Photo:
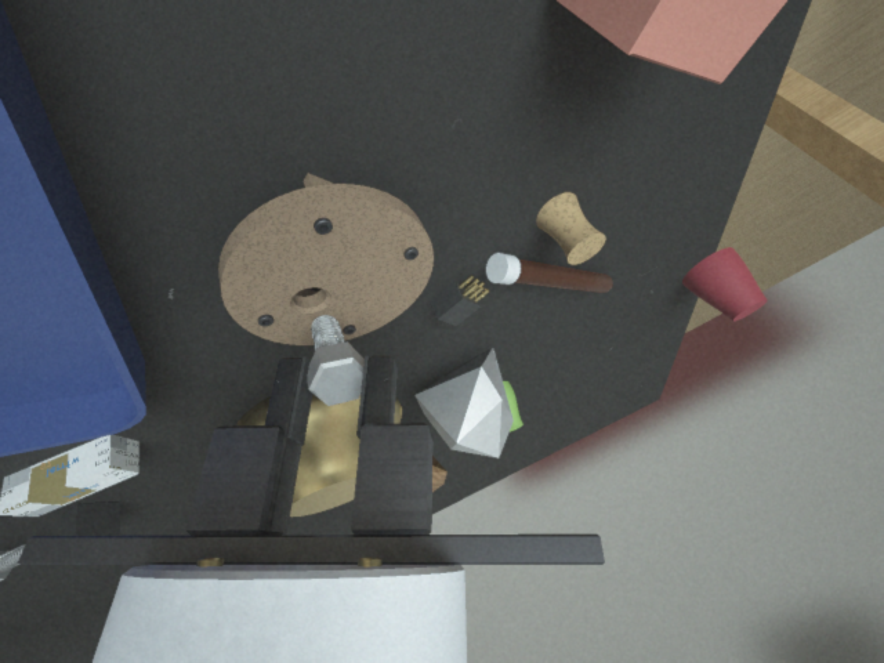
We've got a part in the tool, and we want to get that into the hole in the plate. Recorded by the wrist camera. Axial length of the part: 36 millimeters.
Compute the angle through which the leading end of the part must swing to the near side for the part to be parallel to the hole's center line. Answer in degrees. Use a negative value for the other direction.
26
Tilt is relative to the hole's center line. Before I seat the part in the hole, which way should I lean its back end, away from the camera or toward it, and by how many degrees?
Away from the camera, by 26 degrees.
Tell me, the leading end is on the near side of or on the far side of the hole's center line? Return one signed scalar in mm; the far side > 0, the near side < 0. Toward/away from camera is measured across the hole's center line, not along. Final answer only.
12
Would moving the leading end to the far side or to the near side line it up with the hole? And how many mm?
12 mm to the near side
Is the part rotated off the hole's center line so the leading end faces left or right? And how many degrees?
1° right
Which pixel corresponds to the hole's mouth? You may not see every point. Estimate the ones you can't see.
(311, 301)
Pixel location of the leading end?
(325, 326)
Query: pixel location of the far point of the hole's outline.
(314, 310)
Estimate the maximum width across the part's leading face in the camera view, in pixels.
27
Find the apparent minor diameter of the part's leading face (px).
23
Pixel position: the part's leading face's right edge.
(338, 323)
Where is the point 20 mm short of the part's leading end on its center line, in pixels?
(333, 355)
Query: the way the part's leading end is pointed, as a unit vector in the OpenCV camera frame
[-0.37, -0.48, 0.79]
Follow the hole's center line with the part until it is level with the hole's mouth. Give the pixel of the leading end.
(323, 319)
